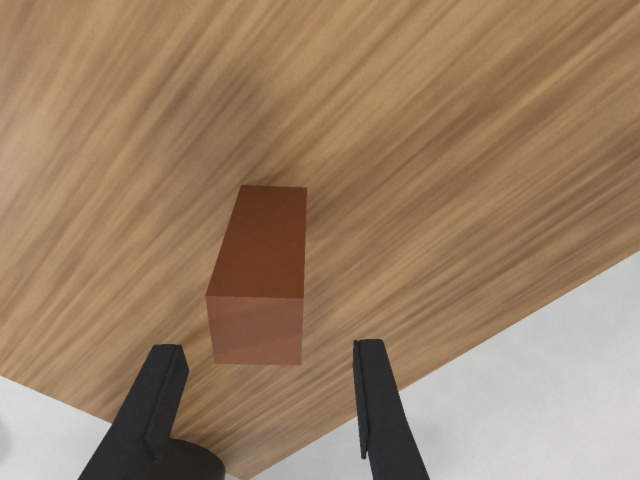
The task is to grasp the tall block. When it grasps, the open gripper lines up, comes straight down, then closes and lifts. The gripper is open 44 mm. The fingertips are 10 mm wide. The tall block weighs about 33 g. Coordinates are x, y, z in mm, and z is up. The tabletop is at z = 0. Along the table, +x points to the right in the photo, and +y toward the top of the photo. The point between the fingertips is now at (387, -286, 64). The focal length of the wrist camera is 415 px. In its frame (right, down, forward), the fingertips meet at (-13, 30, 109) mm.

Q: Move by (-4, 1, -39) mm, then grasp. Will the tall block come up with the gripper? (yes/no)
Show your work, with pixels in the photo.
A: Open fingertips: (202, 264) and (331, 261)
Their height above the table: 24 mm
Way in: clear.
The fingers overlap it by 36 mm from their tips.
Width at the pads: 24 mm
Once gripped, the pads press on it head-on.
Weight: about 33 g
Center of mass: (267, 263), 4 mm horizontally from the middle of where it's gripped
The pads can hold that.
Answer: yes

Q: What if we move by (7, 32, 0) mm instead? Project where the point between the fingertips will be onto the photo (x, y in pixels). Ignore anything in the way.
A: (289, 259)

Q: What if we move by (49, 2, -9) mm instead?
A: (447, 322)
